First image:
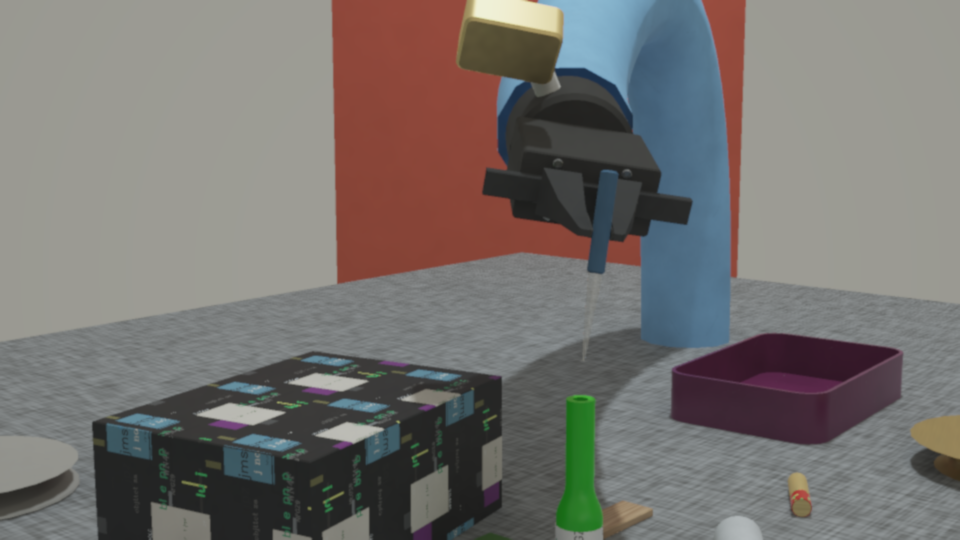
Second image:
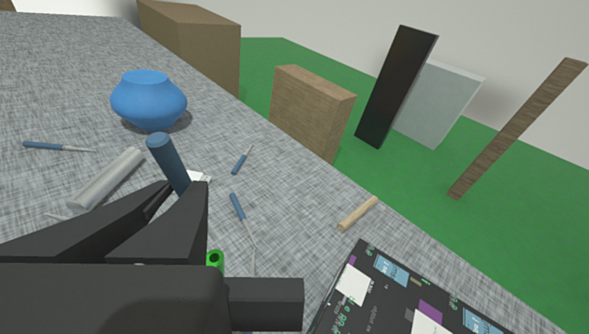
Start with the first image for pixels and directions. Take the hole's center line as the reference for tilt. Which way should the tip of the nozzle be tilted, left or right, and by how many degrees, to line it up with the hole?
Right, 7 degrees
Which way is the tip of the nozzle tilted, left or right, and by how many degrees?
Left, 7 degrees
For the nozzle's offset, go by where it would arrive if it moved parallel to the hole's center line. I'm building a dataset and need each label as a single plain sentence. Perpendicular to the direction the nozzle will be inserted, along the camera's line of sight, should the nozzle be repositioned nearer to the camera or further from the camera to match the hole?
It should be repositioned further from the camera.
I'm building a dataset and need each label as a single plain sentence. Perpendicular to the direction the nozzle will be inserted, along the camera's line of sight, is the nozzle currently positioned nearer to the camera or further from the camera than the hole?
It is positioned nearer to the camera.
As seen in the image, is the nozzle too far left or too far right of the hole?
Too far right
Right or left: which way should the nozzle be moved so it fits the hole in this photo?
left
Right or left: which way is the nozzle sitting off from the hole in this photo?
right
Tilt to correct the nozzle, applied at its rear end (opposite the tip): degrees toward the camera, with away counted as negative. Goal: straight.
10°
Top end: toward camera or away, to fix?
toward
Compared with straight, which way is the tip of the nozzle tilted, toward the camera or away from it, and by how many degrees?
Toward the camera, 10°
